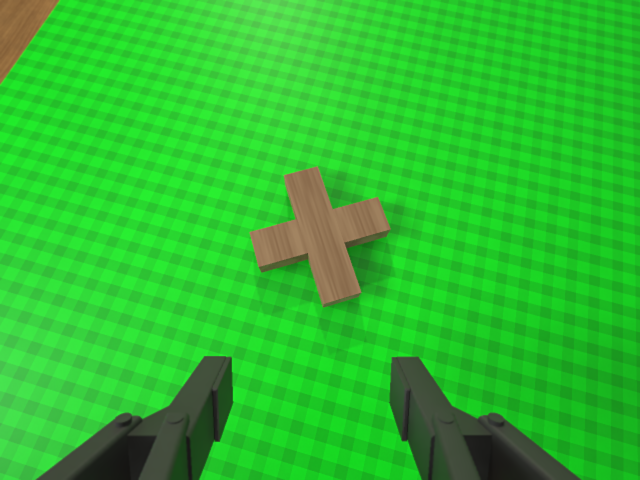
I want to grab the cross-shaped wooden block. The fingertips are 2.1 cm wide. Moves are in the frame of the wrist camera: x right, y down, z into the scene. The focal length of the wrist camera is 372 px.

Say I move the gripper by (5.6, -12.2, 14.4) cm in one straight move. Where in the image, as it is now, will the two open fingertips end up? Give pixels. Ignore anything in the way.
(344, 158) and (425, 159)

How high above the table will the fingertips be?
-0.1 cm

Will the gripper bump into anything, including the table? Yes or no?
Yes
